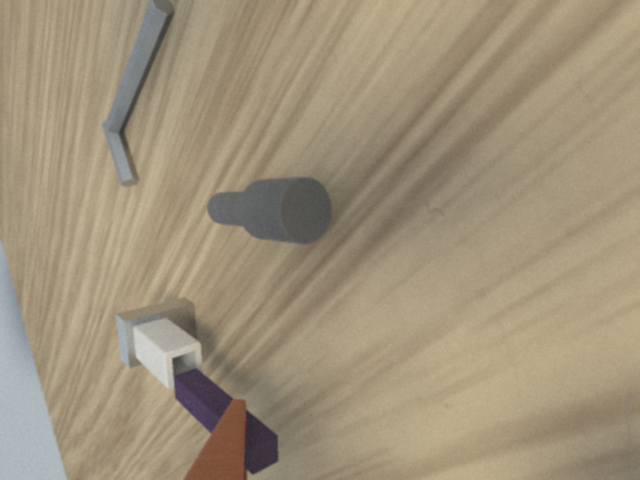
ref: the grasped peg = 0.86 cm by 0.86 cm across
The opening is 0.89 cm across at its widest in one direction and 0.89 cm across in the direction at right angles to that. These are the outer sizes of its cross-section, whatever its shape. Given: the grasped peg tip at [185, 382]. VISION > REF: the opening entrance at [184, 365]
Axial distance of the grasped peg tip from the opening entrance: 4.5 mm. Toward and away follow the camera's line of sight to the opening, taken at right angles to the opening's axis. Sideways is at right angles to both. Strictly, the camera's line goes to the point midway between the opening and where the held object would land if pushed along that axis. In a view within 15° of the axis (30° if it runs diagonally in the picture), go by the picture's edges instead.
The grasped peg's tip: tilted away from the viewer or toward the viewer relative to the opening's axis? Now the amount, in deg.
0.7° toward
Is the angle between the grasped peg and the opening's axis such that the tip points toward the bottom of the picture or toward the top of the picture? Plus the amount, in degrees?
0.1° up
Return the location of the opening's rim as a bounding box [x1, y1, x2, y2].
[171, 350, 196, 381]
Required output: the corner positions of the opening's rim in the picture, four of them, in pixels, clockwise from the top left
[171, 358], [195, 350], [196, 372], [173, 381]
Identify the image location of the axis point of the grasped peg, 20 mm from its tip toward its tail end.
[214, 408]
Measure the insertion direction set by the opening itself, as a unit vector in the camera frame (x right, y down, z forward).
[-0.64, -0.19, 0.74]
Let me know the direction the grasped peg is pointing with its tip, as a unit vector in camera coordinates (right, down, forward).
[-0.65, -0.20, 0.74]
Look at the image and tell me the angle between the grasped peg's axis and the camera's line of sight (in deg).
37.0
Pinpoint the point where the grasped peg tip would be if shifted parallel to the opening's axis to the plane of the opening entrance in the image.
[180, 377]
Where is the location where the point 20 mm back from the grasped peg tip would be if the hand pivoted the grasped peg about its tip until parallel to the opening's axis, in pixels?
[213, 408]
